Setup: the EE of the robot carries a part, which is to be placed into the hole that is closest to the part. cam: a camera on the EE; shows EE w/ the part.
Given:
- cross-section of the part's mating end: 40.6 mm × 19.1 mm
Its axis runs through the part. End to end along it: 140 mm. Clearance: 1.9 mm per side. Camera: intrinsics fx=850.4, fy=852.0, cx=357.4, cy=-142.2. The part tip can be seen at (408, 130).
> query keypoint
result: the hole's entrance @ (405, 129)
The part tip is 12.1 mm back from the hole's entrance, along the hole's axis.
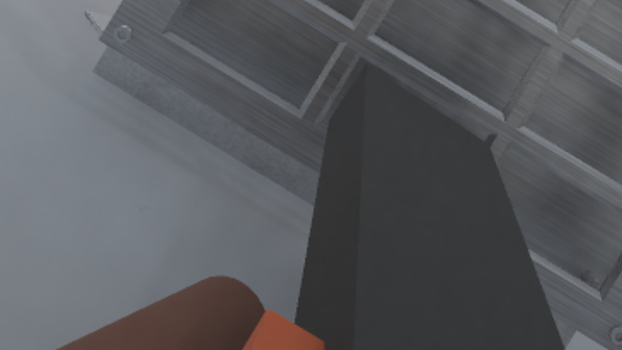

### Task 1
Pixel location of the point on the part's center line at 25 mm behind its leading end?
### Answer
(412, 164)
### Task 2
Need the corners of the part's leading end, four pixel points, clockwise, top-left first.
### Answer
(367, 67), (483, 143), (449, 193), (334, 117)
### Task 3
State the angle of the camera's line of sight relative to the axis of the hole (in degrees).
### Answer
18
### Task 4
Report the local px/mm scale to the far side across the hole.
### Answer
3.4
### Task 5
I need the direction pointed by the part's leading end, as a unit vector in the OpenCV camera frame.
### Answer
[0.02, -0.02, 1.00]
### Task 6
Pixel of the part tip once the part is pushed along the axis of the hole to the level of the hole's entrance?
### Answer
(406, 117)
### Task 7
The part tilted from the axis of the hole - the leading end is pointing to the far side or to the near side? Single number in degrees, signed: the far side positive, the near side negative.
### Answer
-1
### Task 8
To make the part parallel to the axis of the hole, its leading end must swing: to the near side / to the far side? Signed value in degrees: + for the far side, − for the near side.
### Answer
1
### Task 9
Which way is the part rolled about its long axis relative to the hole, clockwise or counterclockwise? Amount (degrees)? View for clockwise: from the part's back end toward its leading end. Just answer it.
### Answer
2° clockwise
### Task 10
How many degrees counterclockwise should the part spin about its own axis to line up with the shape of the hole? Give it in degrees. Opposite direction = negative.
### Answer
2
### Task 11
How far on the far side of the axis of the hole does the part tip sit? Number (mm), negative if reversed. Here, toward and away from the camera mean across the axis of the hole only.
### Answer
-3.5
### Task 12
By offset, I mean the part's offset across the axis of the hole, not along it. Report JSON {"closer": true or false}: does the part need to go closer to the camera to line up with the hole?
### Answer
{"closer": false}
